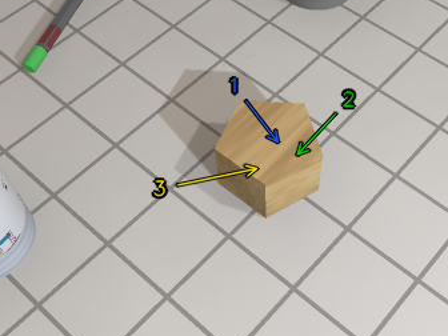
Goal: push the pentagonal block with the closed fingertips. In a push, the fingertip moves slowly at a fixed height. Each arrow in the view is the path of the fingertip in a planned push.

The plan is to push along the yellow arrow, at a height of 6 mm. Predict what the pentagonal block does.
It slides along with almost no turn.
